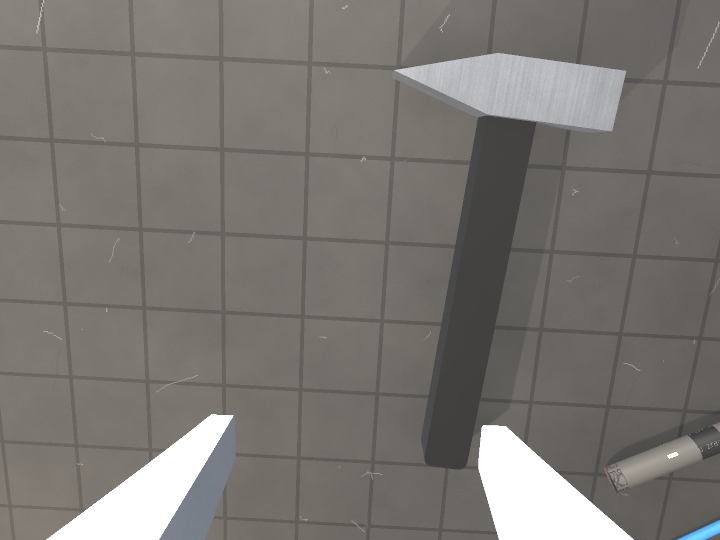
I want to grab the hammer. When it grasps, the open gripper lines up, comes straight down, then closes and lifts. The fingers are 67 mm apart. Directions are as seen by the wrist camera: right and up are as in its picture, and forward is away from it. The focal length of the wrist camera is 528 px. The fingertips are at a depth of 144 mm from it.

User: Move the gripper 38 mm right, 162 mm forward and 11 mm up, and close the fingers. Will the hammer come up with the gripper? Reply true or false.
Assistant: false
